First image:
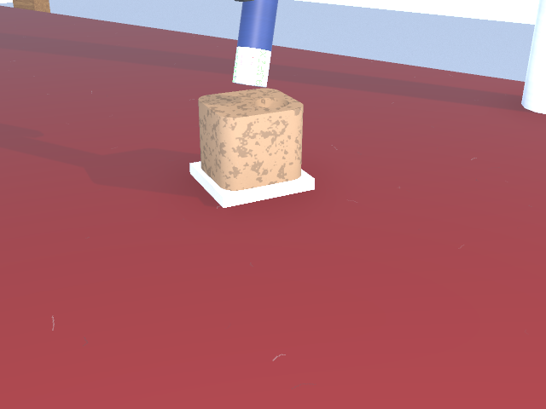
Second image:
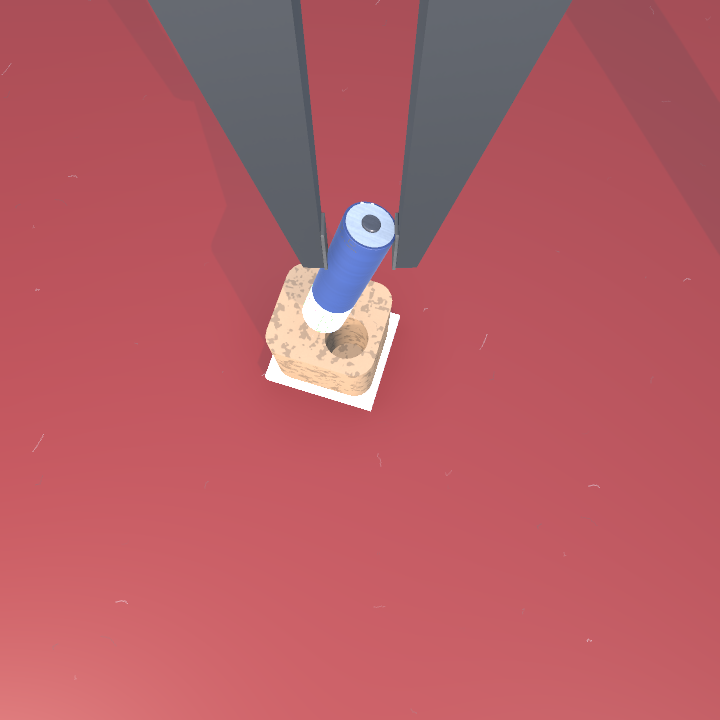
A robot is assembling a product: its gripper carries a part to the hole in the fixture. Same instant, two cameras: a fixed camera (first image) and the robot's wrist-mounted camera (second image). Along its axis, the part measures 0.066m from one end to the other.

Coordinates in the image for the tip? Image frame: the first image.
(249, 85)
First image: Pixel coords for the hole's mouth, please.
(271, 102)
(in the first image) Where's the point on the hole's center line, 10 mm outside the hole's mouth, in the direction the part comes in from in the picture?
(271, 84)
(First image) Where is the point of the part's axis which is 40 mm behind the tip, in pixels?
(259, 8)
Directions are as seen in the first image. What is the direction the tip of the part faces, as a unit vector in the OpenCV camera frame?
[-0.14, 0.98, 0.16]
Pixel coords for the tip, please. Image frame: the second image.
(323, 313)
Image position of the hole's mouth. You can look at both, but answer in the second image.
(346, 337)
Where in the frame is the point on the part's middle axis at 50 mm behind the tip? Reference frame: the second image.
(357, 249)
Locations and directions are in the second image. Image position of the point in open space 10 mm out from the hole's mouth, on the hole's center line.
(346, 330)
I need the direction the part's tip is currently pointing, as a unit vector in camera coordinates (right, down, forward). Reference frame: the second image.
[-0.29, 0.36, 0.89]
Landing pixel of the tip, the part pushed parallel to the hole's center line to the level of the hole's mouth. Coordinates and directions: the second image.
(325, 321)
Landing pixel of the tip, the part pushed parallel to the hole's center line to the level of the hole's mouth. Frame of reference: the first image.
(249, 103)
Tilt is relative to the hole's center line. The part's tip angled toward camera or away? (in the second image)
toward
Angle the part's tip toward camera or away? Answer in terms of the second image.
away
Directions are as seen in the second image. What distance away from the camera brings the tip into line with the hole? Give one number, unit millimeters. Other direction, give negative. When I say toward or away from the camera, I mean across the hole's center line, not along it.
-9
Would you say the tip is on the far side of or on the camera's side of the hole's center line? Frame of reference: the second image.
Far side
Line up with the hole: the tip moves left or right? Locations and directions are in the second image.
Right
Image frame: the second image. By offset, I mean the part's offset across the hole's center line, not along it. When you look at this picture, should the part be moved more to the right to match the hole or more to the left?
right
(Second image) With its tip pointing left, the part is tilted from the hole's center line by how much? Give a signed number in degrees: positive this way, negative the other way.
+17
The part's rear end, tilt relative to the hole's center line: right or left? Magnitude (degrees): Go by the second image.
Right, 17°
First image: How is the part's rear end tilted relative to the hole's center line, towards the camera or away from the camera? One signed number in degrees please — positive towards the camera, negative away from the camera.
-16
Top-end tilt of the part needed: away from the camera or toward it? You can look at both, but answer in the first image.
The top end needs tilting 16° toward the camera.
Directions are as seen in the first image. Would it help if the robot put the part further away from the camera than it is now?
Yes
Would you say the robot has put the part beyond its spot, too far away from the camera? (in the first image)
No
